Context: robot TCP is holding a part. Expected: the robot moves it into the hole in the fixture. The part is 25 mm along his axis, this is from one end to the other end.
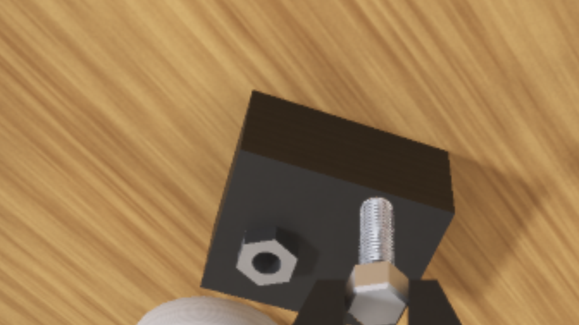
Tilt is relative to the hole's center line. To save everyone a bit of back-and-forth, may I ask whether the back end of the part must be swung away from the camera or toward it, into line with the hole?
Toward

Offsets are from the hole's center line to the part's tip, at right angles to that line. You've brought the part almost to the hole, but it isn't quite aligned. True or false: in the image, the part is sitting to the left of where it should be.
False

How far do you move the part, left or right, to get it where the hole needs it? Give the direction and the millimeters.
20.6 mm left

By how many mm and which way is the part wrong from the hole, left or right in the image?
20.6 mm right

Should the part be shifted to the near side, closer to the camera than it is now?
No

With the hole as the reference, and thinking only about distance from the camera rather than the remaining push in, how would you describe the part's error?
Closer to the camera than the target

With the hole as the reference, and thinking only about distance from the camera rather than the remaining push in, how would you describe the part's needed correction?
Further from the camera
